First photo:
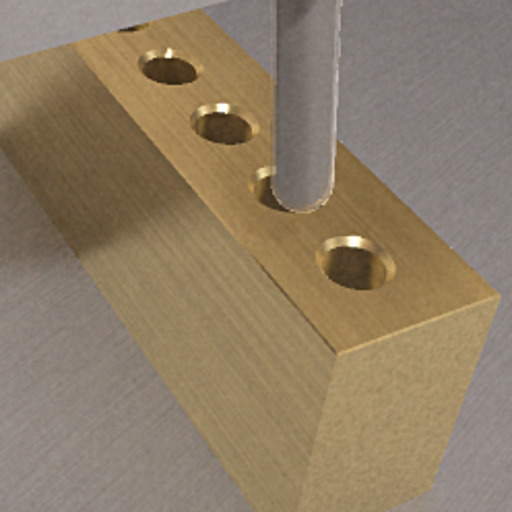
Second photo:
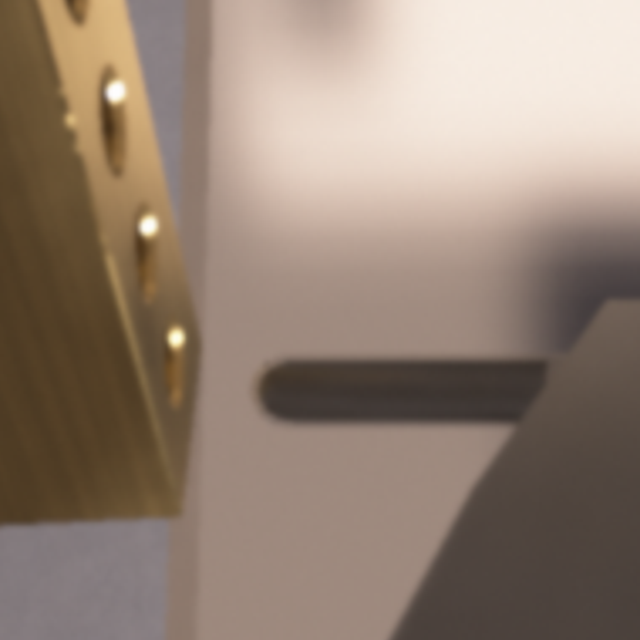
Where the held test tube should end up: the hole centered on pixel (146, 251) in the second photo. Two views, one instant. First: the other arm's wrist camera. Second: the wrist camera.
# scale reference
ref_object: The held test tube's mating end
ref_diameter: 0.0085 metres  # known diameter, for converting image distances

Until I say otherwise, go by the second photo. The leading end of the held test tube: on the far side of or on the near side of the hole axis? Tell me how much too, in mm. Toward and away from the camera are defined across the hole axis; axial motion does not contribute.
far side, 4.2 mm
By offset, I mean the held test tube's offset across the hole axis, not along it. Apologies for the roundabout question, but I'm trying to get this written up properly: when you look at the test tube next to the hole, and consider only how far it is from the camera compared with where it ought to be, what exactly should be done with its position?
Move it closer to the camera
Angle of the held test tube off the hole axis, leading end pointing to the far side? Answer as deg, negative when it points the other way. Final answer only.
8
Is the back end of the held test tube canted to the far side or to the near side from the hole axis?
near side
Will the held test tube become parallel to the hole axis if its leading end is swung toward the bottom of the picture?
yes
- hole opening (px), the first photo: (285, 188)
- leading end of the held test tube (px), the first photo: (301, 205)
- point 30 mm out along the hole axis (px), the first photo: (319, 19)
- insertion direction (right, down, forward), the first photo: [-0.09, 0.79, 0.61]
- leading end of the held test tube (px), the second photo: (253, 391)
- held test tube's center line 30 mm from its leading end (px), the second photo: (511, 391)
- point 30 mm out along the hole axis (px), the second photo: (419, 245)
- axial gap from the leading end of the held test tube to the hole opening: 10.3 mm
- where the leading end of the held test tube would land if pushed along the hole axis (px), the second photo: (161, 394)
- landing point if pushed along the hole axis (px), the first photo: (290, 261)
